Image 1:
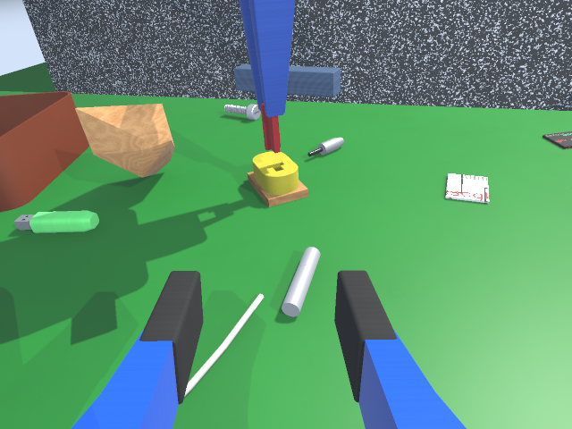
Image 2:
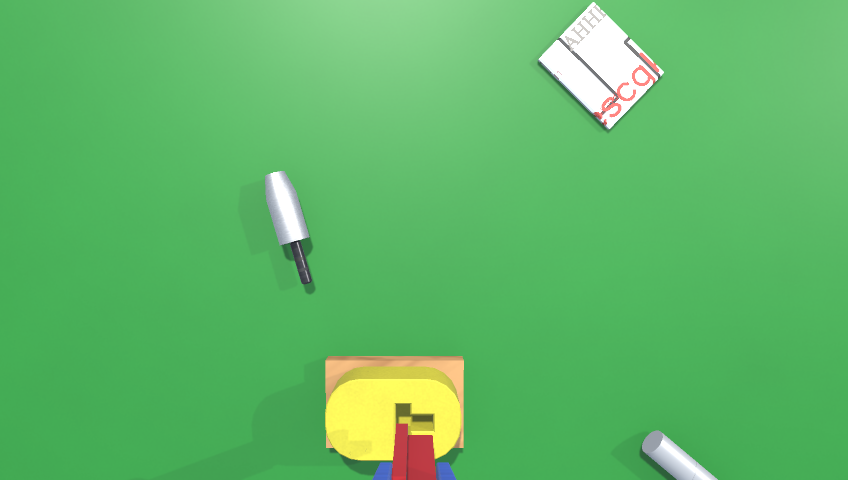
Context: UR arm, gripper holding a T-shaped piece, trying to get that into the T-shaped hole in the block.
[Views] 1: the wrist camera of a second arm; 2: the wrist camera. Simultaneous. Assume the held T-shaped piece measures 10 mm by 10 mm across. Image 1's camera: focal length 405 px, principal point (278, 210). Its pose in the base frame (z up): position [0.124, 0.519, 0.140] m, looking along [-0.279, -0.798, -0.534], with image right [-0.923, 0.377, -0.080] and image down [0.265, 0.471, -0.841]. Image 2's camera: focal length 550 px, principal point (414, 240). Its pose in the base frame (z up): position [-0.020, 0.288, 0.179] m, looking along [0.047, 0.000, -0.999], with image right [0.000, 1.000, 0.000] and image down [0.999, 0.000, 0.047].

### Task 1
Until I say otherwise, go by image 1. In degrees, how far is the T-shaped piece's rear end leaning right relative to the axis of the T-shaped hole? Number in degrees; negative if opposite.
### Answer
0
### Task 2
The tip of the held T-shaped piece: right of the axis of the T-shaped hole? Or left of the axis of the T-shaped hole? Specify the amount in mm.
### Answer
left, 0.3 mm
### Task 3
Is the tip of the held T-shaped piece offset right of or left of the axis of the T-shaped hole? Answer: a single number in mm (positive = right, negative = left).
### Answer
-0.3
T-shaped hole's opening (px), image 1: (276, 166)
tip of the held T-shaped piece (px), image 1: (274, 149)
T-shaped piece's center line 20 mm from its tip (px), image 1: (272, 120)
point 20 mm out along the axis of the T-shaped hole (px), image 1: (274, 138)
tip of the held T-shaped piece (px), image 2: (414, 441)
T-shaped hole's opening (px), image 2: (414, 423)
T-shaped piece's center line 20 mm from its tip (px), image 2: (414, 476)
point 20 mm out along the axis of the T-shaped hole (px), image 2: (414, 452)
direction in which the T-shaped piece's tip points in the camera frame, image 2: [0.00, -0.05, 1.00]
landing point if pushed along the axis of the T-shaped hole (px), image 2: (414, 424)
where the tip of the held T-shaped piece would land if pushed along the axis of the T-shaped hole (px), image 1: (276, 166)
